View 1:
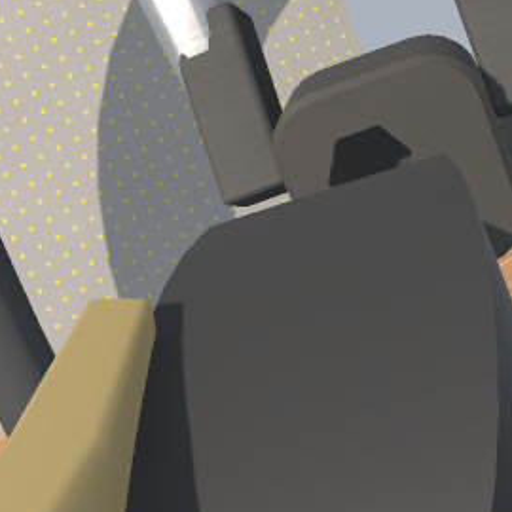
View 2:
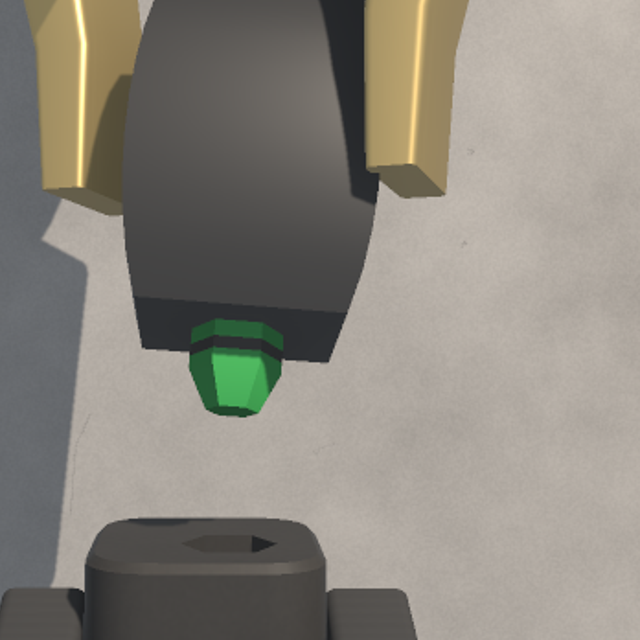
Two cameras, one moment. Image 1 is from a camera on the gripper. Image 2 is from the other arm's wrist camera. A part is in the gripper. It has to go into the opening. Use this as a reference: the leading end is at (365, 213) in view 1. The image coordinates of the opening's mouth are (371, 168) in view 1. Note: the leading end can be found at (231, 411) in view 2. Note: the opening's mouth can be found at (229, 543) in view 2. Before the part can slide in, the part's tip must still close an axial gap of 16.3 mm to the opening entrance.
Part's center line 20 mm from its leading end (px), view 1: (365, 335)
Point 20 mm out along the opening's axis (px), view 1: (364, 221)
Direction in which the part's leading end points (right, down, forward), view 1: [0.00, -0.75, 0.67]
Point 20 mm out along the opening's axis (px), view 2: (230, 381)
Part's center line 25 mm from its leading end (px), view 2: (245, 226)
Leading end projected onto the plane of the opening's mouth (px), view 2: (230, 543)
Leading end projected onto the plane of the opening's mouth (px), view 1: (370, 171)

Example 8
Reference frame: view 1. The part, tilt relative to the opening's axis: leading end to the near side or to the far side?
Near side

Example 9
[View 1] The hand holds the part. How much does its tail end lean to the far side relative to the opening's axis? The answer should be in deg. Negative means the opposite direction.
18

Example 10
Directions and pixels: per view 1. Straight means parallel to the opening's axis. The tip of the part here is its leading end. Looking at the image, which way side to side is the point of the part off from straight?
Left

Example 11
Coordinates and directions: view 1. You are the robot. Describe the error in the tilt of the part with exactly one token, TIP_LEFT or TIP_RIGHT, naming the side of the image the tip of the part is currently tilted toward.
TIP_LEFT

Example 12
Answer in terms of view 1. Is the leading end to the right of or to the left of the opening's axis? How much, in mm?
0.1 mm left

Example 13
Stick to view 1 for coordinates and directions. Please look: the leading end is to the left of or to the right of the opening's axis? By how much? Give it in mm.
0.1 mm left
